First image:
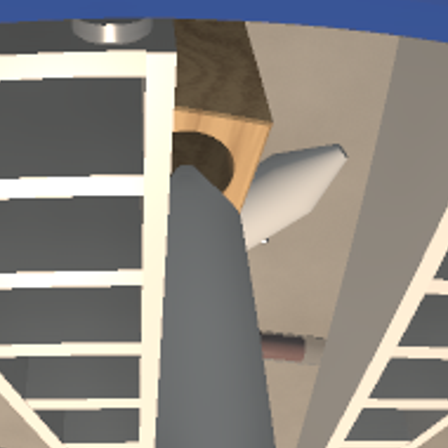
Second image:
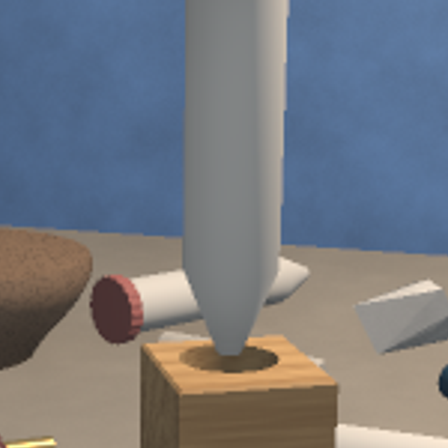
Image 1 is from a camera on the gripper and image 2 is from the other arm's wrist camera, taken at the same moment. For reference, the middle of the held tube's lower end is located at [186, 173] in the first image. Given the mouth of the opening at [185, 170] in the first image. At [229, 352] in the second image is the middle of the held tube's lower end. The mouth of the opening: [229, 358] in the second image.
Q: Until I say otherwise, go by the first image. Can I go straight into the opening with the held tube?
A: Yes. It's lined up and straight, so slide it straight in.
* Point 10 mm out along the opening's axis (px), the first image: [187, 192]
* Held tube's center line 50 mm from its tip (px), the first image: [199, 308]
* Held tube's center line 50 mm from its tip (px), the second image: [233, 164]
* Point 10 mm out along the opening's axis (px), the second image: [229, 321]
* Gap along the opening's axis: 1.5 mm
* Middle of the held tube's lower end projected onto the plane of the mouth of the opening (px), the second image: [229, 358]
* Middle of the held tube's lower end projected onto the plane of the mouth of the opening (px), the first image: [185, 170]
